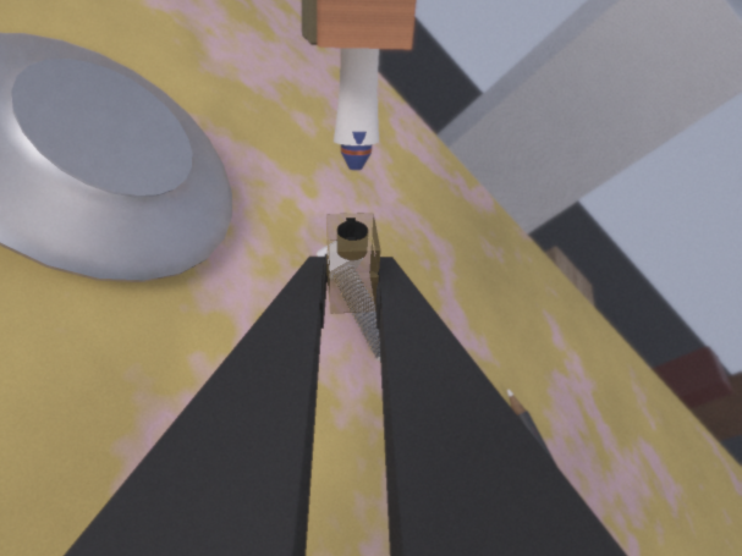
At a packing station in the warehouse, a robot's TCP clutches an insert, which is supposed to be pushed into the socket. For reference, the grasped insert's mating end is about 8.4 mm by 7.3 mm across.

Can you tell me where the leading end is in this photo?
(355, 168)
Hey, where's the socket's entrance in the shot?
(352, 230)
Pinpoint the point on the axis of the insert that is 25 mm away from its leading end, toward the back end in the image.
(359, 54)
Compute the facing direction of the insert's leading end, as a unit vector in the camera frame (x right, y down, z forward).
[-0.03, 0.88, 0.47]
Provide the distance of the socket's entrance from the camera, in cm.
12.6 cm
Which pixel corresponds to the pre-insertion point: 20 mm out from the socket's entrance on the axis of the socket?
(355, 159)
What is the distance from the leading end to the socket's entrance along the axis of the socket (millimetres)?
13.0 mm
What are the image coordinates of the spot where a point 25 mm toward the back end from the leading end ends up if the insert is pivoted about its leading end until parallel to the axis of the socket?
(359, 63)
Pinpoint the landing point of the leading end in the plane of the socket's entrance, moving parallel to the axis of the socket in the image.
(354, 212)
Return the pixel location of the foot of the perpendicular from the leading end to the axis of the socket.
(354, 185)
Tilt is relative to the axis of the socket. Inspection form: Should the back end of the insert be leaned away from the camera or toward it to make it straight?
The back end should be leaned 16° toward the camera.
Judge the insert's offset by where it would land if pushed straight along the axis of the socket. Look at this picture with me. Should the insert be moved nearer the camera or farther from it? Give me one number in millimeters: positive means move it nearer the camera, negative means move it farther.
+7.0 mm
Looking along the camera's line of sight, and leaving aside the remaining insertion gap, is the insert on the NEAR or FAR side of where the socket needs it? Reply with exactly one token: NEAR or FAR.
FAR
